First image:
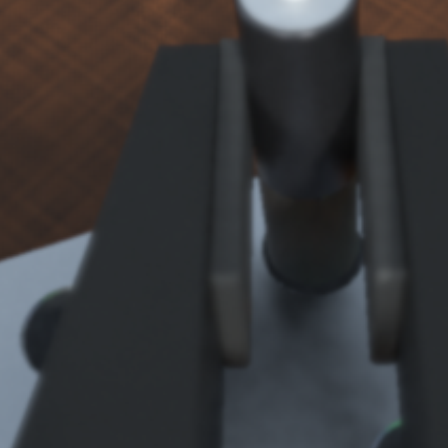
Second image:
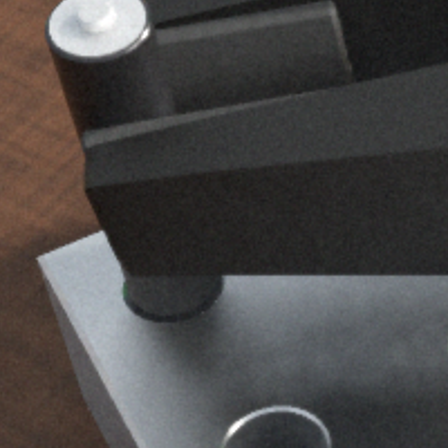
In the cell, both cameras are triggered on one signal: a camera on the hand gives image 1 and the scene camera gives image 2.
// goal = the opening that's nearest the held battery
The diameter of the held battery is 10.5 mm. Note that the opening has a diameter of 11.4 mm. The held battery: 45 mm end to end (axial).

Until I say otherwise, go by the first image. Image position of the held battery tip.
(313, 246)

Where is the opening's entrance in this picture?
(313, 249)

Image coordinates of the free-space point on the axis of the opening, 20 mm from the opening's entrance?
(327, 153)

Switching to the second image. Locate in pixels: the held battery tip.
(172, 281)

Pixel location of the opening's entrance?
(173, 284)

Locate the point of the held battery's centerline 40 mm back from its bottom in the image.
(105, 48)

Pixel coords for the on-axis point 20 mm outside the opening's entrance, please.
(143, 164)

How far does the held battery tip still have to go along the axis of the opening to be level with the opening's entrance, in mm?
0.6 mm

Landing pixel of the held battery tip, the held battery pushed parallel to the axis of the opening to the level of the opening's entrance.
(173, 284)

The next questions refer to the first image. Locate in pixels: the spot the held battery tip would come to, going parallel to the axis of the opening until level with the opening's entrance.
(312, 249)

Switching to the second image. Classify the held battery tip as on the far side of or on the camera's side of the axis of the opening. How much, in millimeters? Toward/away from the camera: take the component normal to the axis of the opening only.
camera's side, 0.1 mm

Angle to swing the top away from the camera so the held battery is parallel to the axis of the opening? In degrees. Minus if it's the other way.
6

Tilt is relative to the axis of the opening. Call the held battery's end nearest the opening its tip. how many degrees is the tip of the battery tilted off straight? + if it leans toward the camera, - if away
-6°
